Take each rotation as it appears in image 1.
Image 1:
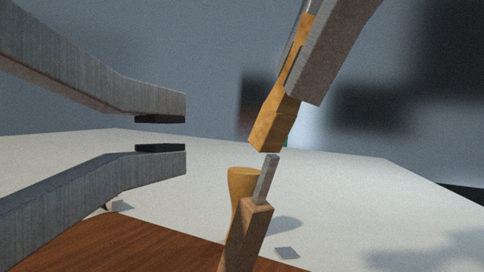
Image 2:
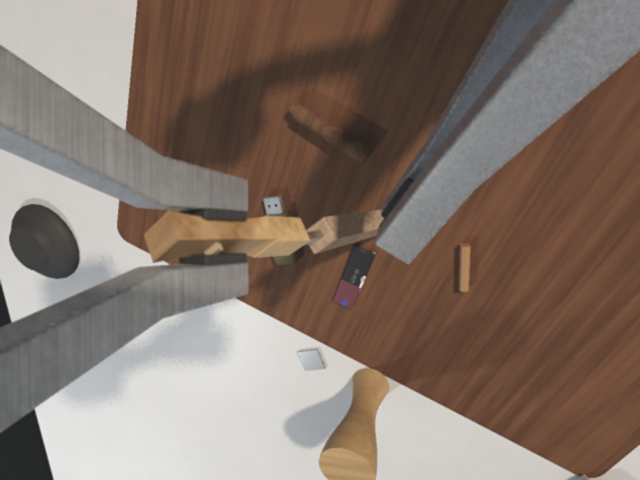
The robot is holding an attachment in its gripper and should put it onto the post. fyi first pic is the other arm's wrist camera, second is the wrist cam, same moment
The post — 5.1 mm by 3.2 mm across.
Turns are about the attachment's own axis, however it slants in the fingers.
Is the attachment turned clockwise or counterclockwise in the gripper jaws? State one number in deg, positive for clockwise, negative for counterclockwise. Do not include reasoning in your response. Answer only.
-29

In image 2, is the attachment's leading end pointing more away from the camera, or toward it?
away
